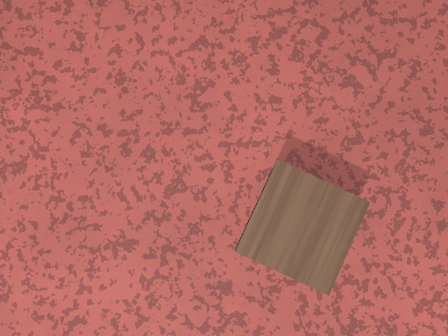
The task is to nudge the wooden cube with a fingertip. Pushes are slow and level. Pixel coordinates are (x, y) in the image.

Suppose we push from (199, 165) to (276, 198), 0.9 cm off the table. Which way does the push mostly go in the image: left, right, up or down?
right

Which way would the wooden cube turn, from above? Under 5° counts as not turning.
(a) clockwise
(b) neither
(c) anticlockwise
a
